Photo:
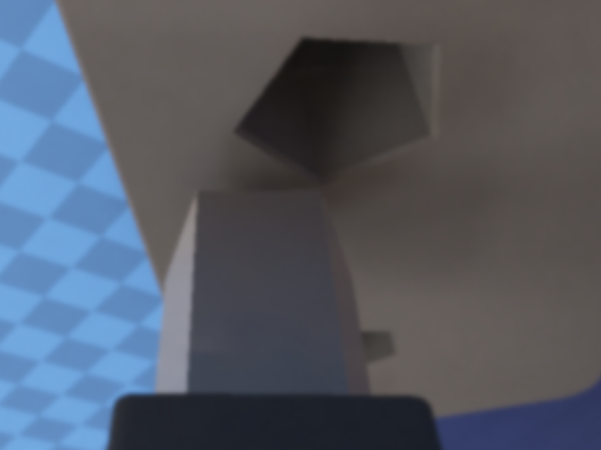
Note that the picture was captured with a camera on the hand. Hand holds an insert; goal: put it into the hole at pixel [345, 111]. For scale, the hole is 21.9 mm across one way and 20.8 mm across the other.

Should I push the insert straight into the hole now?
Not yet. Swing the insert's back end 3 deg to the right and 15 deg further from the camera, pivoting on its tip. Turn it 10 deg clockwise, as seen from its back end. Move the insert 12.5 mm to the right and 12.9 mm nearer to the camera. Then slide it straight in.
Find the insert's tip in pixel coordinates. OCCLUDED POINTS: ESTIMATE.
(258, 252)
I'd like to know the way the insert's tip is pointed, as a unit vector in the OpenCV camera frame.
[0.03, -0.55, 0.84]
